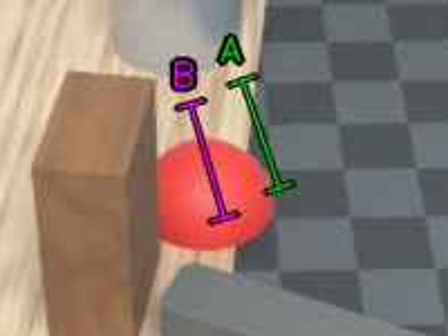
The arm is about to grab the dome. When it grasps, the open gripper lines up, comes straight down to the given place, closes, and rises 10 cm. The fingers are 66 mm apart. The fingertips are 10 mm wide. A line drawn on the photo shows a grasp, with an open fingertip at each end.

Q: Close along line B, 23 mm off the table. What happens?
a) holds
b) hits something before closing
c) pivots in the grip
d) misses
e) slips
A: e
